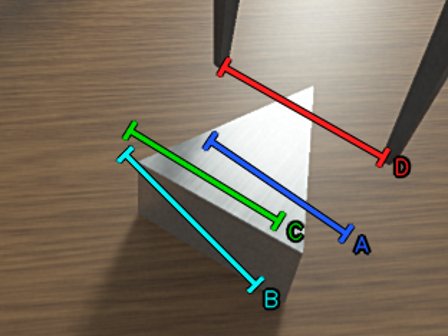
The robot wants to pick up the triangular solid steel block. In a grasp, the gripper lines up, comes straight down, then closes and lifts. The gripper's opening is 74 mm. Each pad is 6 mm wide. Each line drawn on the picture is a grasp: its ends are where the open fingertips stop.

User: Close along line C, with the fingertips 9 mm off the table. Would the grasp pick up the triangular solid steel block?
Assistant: No
